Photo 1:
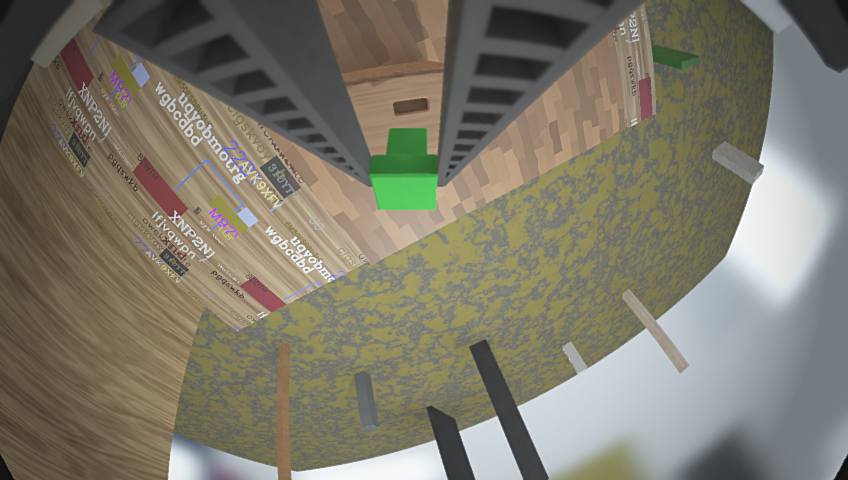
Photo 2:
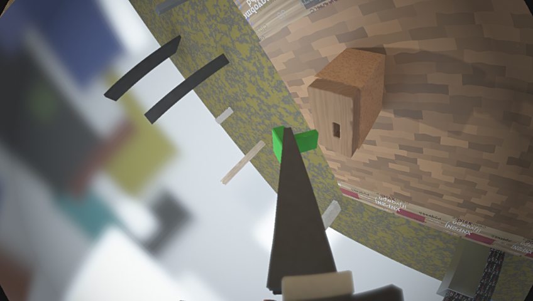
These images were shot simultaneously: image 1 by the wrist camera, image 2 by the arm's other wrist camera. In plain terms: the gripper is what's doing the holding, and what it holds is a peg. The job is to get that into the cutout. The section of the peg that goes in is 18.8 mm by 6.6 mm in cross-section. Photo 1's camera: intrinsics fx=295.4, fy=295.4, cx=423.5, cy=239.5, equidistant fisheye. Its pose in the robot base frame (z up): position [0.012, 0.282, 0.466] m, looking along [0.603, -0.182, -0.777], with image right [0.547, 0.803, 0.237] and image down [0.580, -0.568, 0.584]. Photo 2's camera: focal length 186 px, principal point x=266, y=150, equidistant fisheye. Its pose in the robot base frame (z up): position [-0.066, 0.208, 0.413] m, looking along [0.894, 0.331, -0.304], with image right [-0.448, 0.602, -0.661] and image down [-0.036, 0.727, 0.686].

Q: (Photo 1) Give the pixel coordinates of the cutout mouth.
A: x=411, y=106

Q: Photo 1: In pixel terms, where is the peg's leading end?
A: x=408, y=132

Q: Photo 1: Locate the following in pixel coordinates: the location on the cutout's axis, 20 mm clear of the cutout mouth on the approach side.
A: x=419, y=113

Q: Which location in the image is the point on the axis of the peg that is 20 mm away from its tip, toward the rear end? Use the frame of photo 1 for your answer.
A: x=406, y=162

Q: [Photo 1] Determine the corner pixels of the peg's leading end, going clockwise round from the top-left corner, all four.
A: x=389, y=128, x=426, y=127, x=426, y=136, x=390, y=136

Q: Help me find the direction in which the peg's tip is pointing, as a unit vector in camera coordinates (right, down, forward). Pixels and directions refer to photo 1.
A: [0.01, -0.91, 0.42]

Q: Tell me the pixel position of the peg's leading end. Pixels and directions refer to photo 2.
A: x=316, y=138

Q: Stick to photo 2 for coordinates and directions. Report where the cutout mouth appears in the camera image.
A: x=336, y=130

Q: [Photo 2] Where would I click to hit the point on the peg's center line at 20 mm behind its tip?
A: x=296, y=144

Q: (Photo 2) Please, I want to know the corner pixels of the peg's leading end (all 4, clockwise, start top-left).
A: x=315, y=129, x=318, y=132, x=316, y=148, x=313, y=144

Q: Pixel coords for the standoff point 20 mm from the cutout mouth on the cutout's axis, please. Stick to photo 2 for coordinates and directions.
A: x=325, y=144

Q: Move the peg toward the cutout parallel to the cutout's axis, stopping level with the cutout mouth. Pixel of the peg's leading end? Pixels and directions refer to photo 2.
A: x=329, y=123

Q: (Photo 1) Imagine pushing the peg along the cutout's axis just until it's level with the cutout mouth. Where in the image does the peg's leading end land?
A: x=400, y=121

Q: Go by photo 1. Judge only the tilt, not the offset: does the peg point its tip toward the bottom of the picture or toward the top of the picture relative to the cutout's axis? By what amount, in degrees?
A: 28 degrees up

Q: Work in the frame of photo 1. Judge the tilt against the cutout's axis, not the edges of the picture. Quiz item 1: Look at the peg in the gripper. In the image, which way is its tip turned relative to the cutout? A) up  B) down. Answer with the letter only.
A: A

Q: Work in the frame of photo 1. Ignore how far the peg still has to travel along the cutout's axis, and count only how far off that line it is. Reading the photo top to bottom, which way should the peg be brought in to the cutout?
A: Toward the top

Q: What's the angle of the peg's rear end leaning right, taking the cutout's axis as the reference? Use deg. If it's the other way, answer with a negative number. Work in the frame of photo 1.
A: -13
